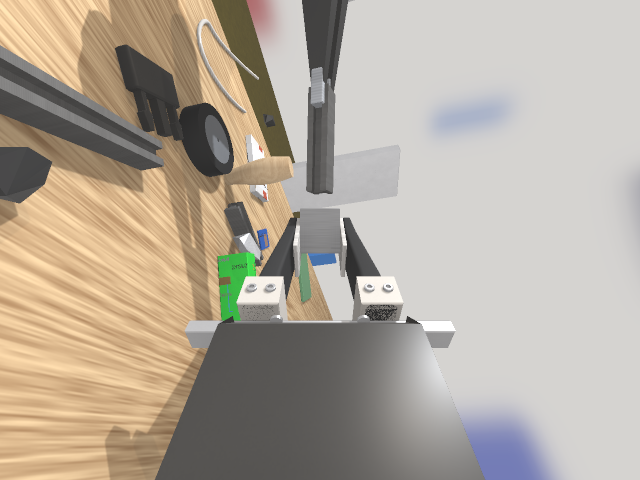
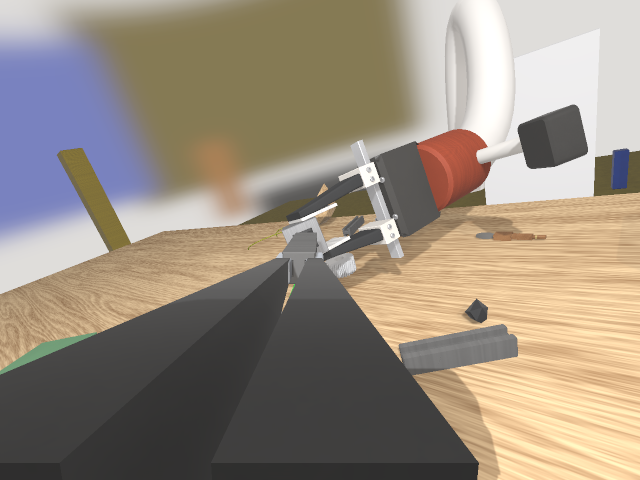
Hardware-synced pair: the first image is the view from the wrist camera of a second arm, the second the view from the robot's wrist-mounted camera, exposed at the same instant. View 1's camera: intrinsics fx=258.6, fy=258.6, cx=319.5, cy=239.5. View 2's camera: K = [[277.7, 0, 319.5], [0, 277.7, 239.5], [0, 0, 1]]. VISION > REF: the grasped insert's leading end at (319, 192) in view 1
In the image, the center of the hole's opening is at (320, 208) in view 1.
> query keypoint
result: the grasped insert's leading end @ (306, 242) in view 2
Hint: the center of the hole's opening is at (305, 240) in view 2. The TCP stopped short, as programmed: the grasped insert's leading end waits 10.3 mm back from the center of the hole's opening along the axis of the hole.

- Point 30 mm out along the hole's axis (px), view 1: (320, 162)
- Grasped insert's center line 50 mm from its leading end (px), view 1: (321, 117)
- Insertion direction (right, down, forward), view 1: [0.00, 0.99, 0.12]
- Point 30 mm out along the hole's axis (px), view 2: (308, 247)
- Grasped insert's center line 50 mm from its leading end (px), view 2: (301, 259)
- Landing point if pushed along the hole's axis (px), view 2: (305, 240)
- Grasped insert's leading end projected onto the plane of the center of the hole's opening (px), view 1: (319, 208)

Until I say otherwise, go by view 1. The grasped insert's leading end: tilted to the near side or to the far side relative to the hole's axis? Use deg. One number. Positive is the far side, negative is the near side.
-6

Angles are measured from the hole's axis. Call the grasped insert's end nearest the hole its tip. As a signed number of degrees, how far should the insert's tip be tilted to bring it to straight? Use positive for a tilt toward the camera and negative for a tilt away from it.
-6°

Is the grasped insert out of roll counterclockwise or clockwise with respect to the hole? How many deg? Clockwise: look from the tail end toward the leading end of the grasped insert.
Clockwise, 22 deg

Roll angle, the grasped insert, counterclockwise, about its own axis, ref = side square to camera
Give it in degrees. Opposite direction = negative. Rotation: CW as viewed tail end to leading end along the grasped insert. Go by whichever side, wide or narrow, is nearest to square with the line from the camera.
-22

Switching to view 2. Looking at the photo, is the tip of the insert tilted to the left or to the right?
To the right.

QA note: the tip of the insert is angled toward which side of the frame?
Right
